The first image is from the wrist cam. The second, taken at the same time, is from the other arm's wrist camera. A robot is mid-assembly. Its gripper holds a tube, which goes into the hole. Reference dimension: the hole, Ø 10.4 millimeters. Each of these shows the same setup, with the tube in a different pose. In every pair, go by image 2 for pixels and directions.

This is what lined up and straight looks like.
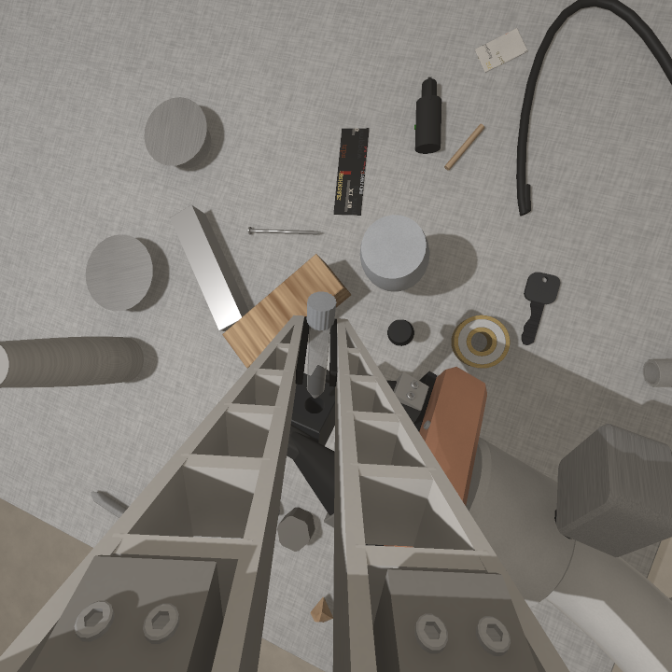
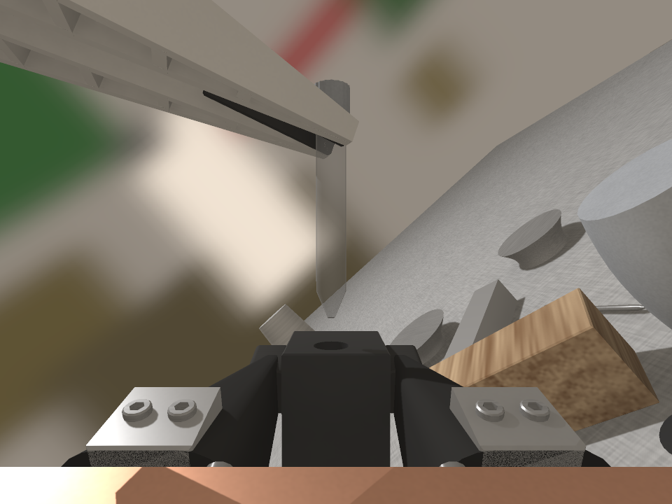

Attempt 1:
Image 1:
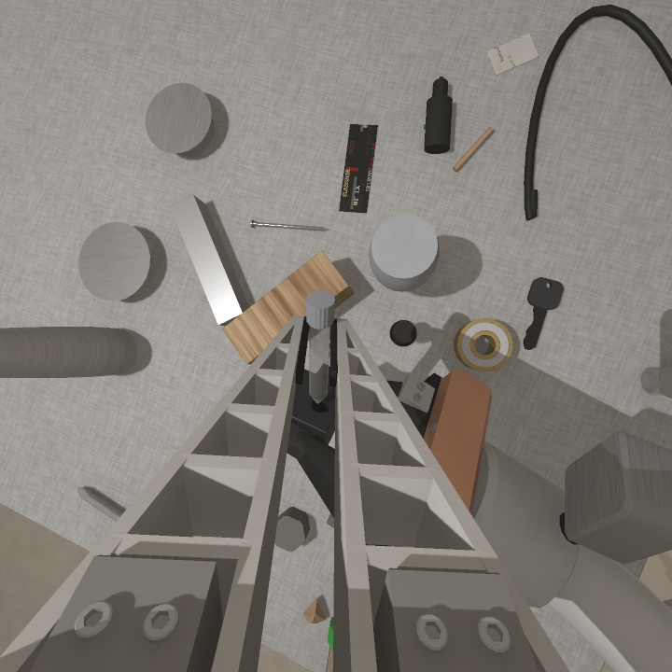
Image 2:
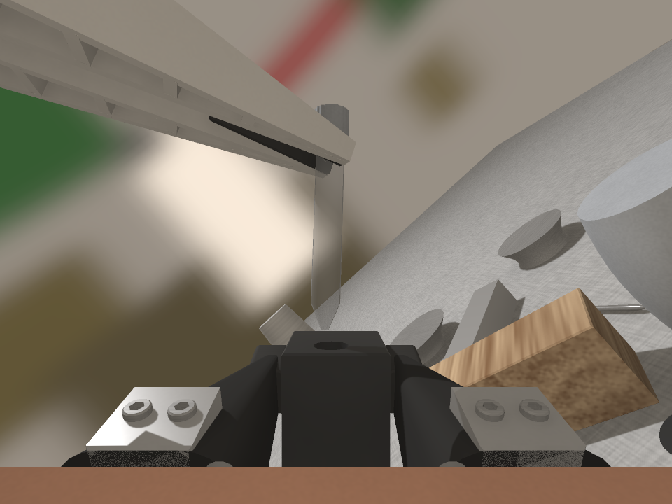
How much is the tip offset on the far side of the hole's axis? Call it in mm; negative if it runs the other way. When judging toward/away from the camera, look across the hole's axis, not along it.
1.2
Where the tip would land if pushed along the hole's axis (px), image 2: x=324, y=344

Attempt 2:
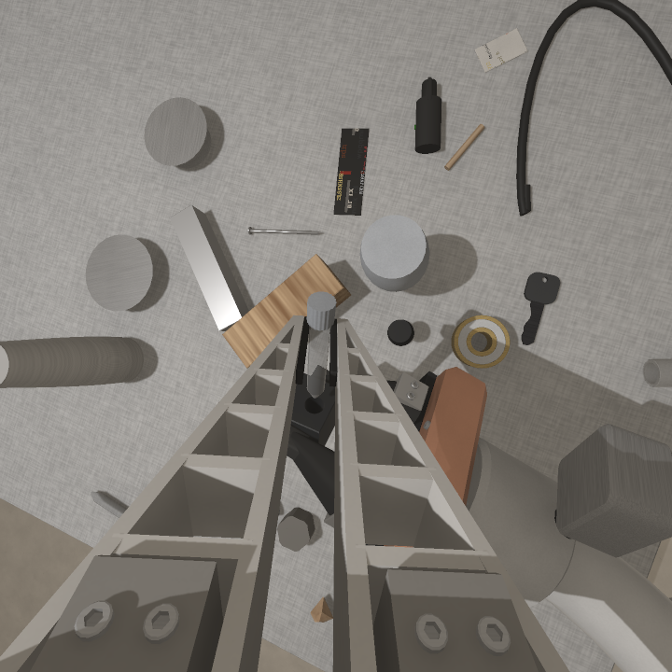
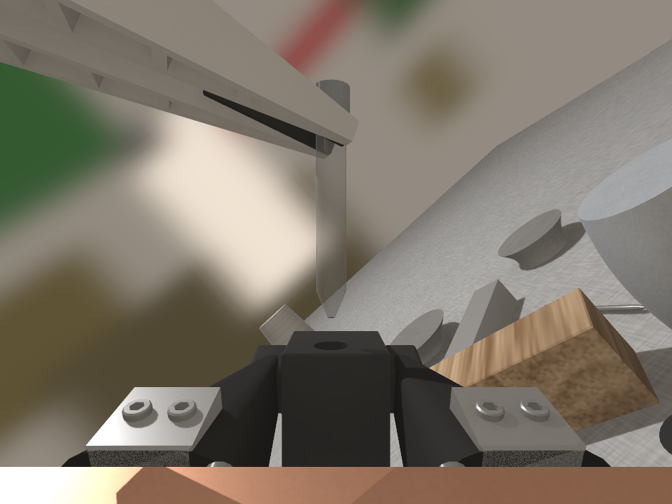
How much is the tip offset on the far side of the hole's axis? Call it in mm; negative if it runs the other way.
0.0
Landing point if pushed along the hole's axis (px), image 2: x=331, y=345

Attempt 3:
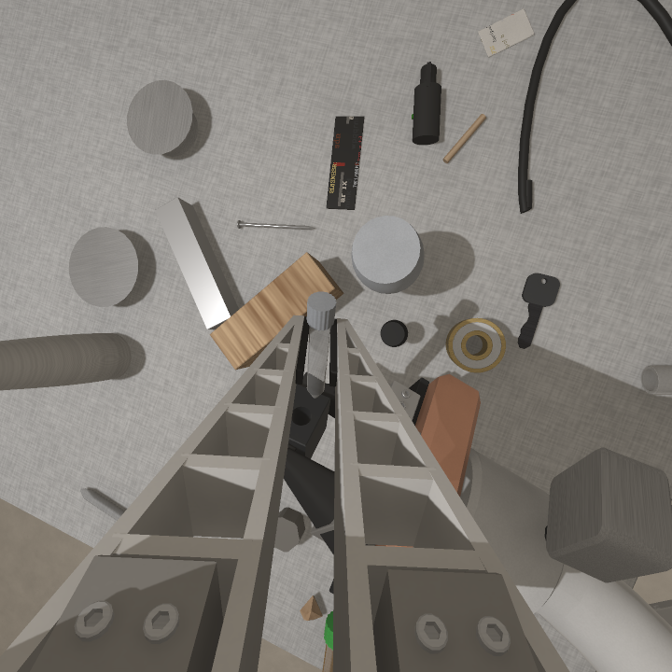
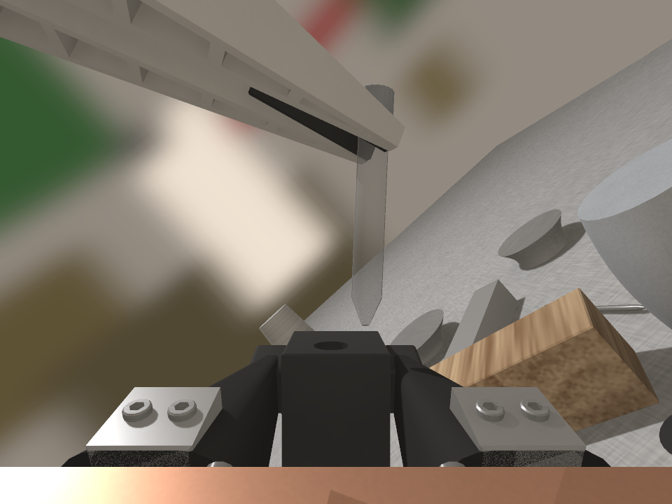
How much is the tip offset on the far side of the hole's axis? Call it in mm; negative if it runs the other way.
-2.4
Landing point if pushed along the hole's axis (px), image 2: x=365, y=347
